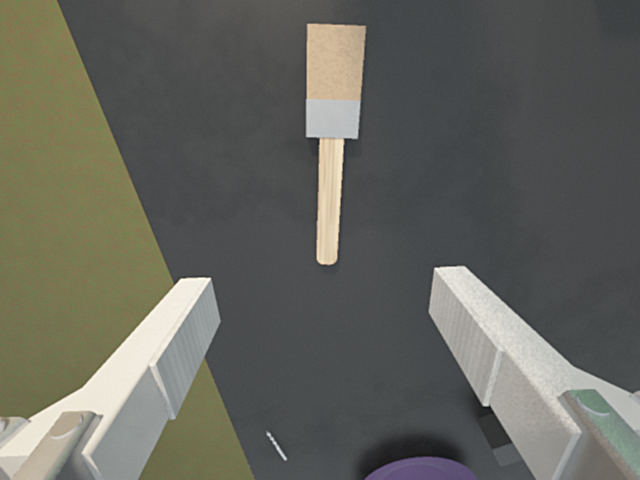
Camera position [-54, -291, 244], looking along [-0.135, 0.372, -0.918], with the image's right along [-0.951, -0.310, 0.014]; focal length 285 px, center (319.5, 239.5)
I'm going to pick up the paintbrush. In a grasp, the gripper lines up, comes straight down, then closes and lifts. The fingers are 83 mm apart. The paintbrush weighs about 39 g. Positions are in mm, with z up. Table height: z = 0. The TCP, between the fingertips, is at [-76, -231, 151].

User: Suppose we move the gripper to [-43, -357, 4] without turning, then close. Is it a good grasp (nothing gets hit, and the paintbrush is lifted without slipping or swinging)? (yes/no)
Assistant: no
